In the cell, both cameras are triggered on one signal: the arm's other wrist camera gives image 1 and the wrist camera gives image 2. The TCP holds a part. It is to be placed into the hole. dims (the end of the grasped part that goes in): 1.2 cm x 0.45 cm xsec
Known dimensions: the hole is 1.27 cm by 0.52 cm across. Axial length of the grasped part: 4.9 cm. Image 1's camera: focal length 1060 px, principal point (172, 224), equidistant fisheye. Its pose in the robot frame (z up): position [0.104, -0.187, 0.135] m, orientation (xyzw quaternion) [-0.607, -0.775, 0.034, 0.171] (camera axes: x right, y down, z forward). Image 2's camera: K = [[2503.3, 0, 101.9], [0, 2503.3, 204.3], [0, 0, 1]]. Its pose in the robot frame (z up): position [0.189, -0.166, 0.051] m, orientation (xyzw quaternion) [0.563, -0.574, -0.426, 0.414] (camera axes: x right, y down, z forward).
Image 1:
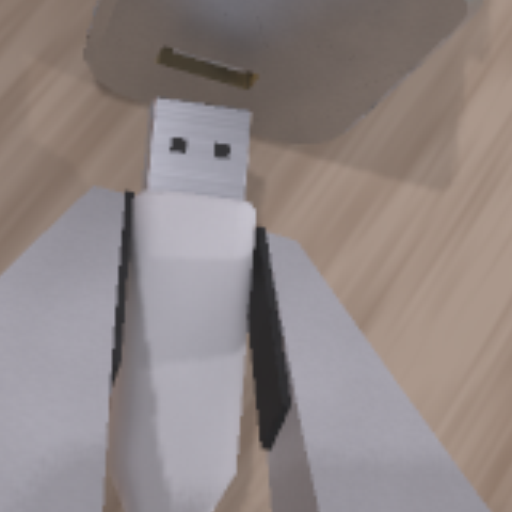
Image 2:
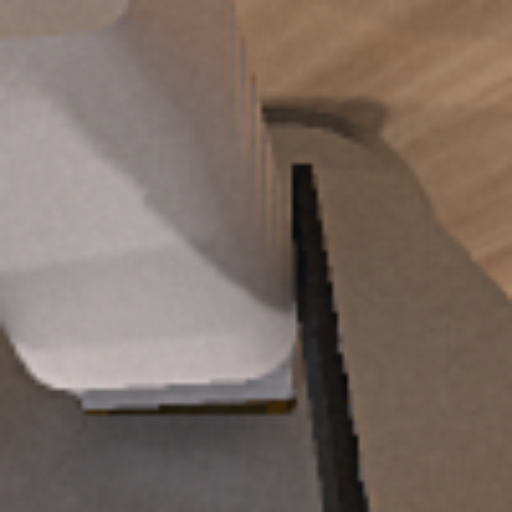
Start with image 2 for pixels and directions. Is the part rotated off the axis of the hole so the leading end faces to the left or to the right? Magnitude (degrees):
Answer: 8.2° right
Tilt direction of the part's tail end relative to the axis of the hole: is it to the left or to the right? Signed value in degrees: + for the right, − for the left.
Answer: -8.2
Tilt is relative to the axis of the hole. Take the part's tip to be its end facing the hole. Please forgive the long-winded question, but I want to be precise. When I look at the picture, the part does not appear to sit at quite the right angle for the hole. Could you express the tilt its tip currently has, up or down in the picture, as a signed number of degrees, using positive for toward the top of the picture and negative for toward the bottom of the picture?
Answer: -5.0°
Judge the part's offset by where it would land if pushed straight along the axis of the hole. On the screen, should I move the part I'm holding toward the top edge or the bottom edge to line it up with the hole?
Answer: top
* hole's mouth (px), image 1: (206, 68)
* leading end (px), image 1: (200, 108)
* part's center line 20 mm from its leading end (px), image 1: (186, 269)
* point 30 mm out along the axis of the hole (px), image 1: (157, 296)
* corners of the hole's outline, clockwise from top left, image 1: (163, 45), (260, 74), (248, 90), (154, 62)
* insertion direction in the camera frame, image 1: [0.20, -0.93, 0.31]
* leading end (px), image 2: (188, 367)
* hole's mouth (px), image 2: (188, 371)
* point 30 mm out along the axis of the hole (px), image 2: (194, 225)
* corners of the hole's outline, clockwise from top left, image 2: (80, 328), (295, 328), (296, 414), (80, 414)
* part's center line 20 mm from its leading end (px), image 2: (134, 239)
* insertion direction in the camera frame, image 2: [0.02, 0.29, 0.96]
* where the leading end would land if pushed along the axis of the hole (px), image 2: (187, 391)
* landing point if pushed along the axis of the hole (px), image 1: (209, 64)
